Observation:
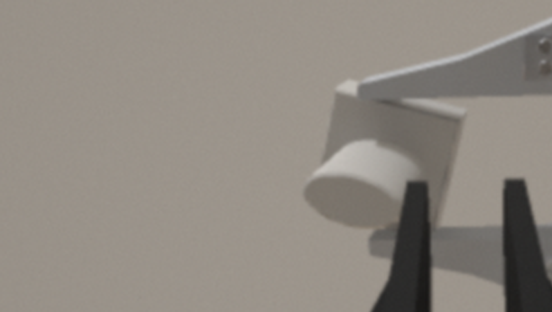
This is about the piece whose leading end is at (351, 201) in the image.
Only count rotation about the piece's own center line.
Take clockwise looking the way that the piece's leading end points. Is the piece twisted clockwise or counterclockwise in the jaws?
Counterclockwise

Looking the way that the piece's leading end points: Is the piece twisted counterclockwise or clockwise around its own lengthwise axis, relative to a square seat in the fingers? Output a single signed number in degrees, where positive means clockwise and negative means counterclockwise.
-16

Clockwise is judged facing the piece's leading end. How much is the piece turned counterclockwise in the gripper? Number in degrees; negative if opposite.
-16

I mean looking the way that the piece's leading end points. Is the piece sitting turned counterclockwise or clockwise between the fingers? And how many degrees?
16° counterclockwise
